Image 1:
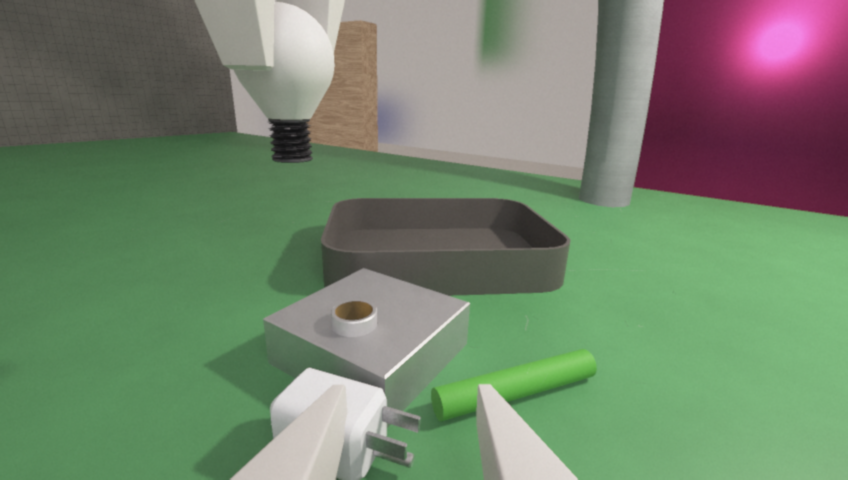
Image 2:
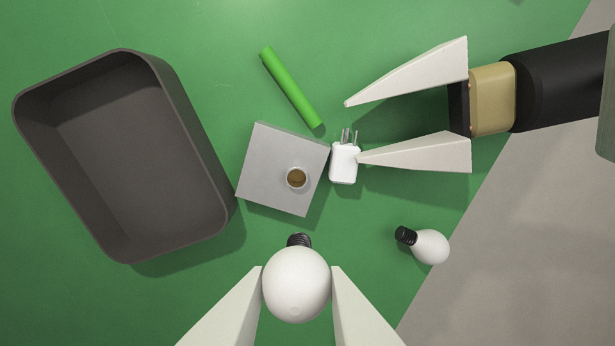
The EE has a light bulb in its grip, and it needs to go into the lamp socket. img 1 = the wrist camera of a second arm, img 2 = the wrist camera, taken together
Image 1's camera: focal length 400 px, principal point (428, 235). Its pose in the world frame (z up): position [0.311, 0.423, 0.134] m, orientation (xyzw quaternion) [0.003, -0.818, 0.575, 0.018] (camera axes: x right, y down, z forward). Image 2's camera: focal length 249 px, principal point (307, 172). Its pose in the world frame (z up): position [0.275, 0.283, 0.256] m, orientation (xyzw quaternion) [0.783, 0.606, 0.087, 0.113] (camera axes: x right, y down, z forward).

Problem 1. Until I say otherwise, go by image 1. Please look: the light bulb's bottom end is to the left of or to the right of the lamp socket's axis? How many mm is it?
left, 22.7 mm
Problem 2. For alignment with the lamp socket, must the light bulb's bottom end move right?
yes
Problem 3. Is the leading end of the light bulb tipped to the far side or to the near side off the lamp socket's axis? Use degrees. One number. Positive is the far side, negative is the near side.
0
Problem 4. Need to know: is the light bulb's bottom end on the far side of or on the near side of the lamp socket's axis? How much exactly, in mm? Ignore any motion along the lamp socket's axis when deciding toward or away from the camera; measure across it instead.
far side, 7.3 mm
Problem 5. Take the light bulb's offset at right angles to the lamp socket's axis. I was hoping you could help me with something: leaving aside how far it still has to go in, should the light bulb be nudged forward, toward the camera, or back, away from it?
forward
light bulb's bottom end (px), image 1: (292, 160)
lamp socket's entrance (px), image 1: (354, 310)
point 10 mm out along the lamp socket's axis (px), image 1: (353, 291)
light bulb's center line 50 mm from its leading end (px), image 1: (281, 27)
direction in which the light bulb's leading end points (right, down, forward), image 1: [-0.03, 0.94, 0.33]
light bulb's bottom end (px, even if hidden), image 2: (299, 242)
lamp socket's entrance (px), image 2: (296, 178)
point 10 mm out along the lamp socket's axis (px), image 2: (296, 181)
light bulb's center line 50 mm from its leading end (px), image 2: (295, 298)
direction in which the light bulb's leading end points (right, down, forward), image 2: [0.00, -0.29, 0.96]
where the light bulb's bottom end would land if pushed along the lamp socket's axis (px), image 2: (301, 201)
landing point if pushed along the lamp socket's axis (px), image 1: (304, 307)
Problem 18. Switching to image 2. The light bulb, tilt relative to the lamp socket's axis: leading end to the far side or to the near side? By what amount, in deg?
0 degrees
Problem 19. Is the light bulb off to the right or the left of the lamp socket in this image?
The right
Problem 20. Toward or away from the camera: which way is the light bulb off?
Away from the camera
